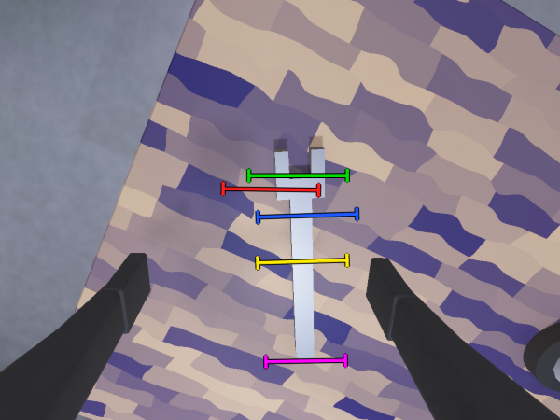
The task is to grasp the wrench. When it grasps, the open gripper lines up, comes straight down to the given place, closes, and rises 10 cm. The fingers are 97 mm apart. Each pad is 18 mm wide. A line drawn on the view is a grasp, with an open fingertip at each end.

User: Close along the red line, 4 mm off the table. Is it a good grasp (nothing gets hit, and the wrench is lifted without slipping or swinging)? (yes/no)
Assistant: no
